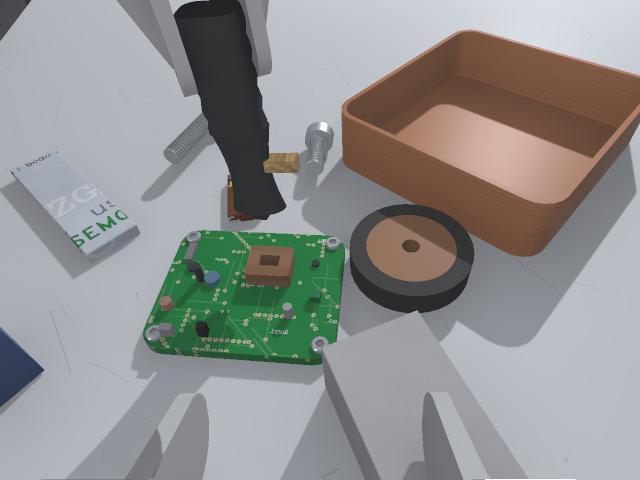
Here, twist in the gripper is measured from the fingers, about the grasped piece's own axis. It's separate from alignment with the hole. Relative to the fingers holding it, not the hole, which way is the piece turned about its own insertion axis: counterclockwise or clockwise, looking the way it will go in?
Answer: Clockwise

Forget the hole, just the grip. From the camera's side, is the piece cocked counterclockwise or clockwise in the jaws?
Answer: clockwise

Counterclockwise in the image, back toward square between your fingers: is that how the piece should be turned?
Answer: Yes

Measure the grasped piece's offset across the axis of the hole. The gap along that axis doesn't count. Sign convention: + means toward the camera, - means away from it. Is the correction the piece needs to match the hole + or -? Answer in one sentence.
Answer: The correction is +.

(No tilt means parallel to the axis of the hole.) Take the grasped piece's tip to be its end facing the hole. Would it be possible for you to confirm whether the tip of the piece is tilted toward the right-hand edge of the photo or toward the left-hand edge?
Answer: It is tilted toward the right-hand edge.

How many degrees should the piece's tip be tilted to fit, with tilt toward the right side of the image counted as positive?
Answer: -2°
